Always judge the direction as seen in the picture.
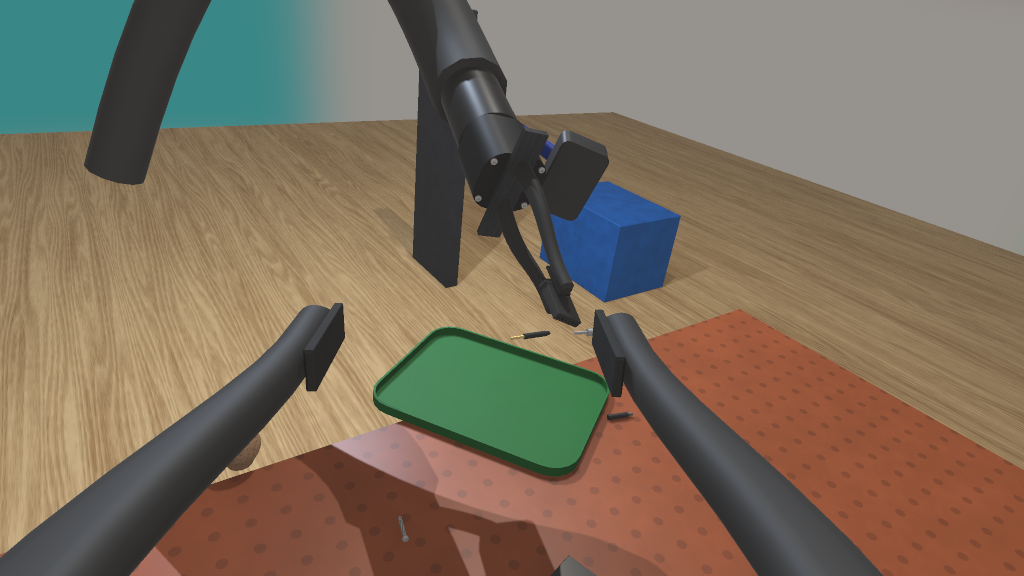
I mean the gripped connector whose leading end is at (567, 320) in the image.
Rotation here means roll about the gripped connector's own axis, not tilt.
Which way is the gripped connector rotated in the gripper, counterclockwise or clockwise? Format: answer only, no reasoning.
clockwise
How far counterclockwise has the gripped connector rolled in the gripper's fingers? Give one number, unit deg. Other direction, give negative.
-20
